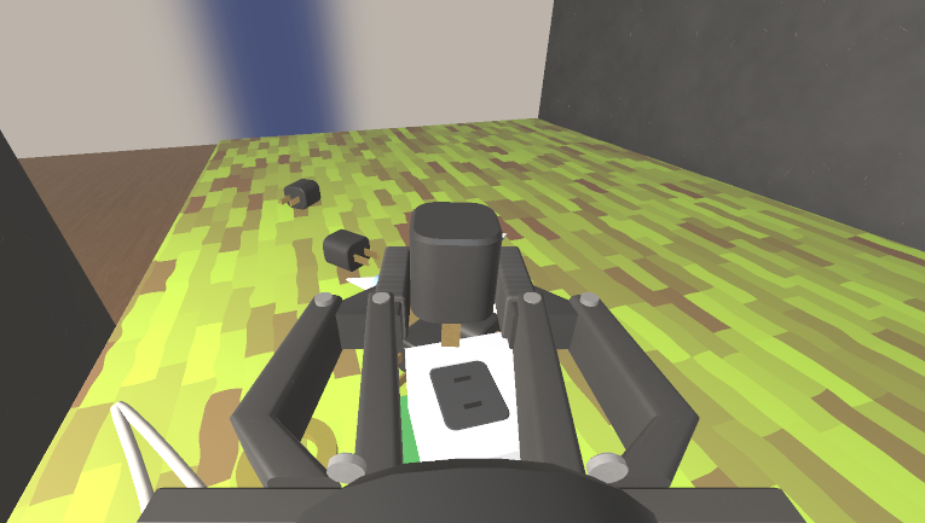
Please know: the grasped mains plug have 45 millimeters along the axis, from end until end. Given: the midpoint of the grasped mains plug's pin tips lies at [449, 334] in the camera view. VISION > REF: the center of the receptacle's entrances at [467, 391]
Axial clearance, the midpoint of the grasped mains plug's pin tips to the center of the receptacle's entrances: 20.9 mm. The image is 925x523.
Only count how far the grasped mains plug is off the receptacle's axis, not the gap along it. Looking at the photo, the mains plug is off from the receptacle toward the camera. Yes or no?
No

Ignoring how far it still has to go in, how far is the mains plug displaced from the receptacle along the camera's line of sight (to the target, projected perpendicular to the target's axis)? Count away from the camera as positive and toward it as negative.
+8 mm

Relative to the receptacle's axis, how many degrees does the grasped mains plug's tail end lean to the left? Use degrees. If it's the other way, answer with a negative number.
-1

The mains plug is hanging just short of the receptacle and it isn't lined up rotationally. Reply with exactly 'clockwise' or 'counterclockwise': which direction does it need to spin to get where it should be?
counterclockwise

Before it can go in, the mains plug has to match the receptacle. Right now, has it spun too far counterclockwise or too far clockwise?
clockwise

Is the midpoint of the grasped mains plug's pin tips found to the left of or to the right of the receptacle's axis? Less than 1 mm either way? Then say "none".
Left

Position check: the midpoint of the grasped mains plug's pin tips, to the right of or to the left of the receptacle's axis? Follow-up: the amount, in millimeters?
8 mm left
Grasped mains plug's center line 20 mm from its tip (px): [451, 288]
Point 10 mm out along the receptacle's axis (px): [469, 372]
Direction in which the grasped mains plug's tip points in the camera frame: [-0.02, 0.84, 0.54]
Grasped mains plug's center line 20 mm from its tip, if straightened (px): [450, 289]
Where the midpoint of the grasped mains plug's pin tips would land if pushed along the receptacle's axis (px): [448, 374]
